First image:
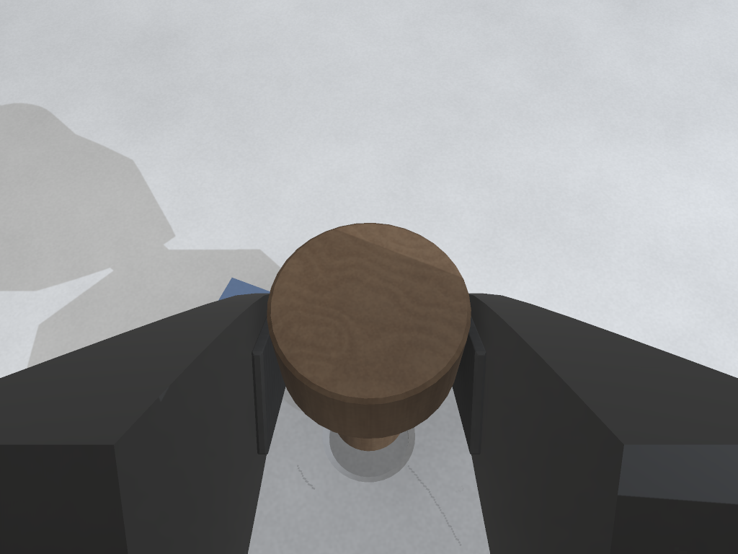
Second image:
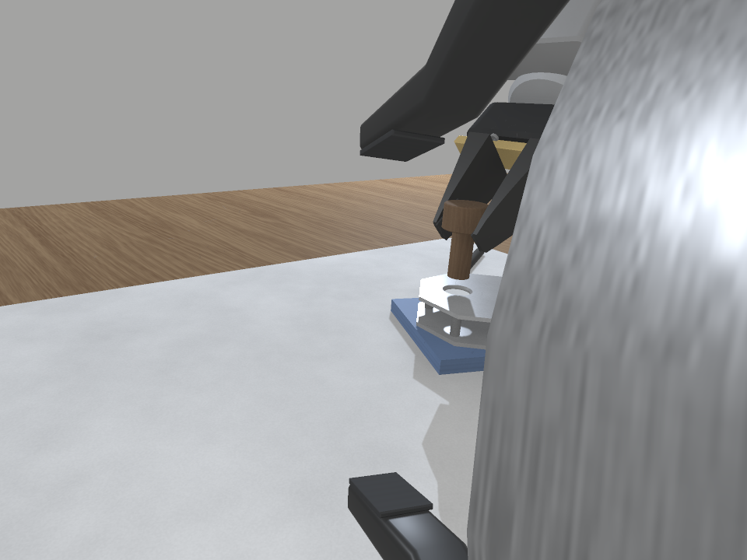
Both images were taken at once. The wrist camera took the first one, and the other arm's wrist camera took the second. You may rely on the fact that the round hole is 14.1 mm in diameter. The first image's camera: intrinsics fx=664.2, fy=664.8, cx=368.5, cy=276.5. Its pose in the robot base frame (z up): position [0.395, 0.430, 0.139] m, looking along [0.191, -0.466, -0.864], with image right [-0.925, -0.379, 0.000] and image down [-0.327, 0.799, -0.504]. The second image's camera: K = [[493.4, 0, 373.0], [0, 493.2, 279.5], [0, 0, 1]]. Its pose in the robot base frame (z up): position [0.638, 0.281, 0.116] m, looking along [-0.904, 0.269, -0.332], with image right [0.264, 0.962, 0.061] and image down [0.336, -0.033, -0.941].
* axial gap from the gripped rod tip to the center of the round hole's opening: 8 mm
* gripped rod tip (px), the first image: (369, 415)
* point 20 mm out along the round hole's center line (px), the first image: (368, 395)
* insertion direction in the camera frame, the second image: [-0.06, 0.94, 0.33]
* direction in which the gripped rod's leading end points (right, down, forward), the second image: [-0.06, 0.94, 0.33]
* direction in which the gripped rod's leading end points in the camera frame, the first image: [0.00, 0.50, 0.86]
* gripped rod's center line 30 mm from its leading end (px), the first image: (369, 339)
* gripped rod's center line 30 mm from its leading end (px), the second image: (465, 221)
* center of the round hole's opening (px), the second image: (457, 290)
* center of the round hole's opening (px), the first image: (368, 435)
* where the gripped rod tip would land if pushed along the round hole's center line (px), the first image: (369, 430)

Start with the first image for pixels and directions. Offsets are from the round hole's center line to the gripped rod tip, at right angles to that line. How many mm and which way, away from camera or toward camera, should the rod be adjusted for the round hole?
1 mm toward the camera.

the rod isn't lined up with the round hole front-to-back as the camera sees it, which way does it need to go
forward, toward the camera
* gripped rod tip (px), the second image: (458, 276)
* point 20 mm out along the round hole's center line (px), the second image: (461, 254)
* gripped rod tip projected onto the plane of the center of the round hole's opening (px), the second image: (456, 290)
